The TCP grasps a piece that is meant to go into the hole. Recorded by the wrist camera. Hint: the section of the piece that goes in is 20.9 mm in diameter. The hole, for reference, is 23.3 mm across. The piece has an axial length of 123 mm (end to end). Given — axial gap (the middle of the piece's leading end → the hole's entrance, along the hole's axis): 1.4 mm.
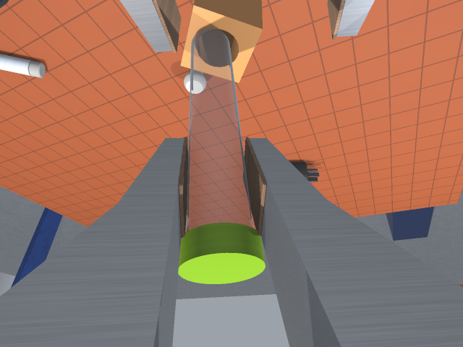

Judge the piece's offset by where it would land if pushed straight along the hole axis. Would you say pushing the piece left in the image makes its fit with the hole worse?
Yes
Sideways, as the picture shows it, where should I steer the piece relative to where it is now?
Further right
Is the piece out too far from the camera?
No
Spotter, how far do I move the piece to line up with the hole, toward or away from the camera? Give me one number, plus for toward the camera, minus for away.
-2.0 mm
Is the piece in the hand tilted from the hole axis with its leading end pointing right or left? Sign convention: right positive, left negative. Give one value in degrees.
-5.4
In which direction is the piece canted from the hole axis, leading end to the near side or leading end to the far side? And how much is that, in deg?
far side, 5.3 degrees
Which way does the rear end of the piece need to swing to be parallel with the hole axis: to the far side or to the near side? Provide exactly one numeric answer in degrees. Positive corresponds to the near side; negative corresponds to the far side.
-5.3
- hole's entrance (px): [217, 49]
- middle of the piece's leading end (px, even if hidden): [210, 46]
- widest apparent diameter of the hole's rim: 42 px
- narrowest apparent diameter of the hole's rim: 37 px
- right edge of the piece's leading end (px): [227, 48]
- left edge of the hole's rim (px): [196, 45]
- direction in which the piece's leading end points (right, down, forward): [-0.07, -0.79, 0.61]
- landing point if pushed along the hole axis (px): [210, 44]
